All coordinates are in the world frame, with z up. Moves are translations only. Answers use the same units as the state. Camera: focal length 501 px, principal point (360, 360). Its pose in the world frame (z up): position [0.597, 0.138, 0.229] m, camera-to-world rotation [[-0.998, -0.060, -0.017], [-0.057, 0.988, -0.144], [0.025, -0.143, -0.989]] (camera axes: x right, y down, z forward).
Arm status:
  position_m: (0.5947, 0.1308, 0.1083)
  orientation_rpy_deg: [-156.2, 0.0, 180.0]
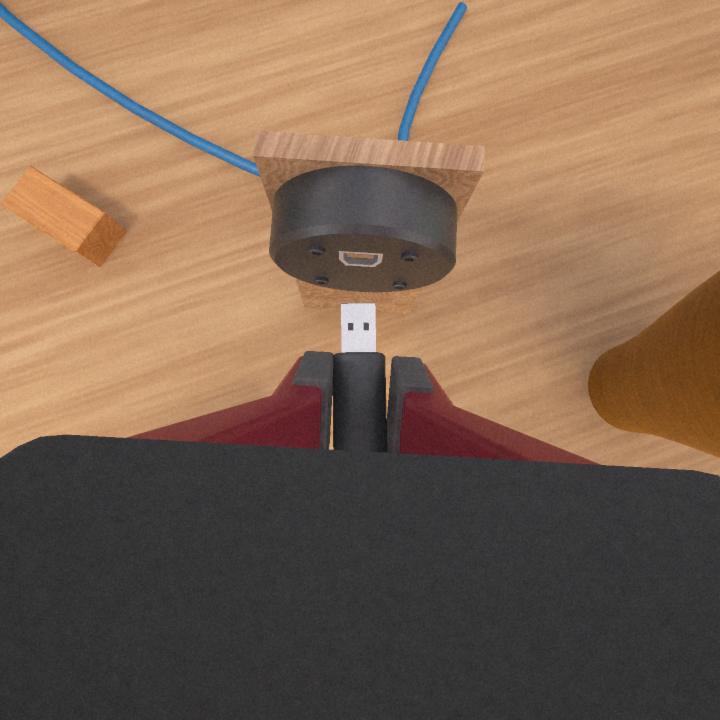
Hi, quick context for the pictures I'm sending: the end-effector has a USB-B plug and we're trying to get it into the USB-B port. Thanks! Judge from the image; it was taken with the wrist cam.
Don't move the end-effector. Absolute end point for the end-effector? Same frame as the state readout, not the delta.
(0.5947, 0.1308, 0.1083)
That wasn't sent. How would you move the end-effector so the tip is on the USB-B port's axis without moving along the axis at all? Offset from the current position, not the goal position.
(0.0000, 0.0000, 0.0000)
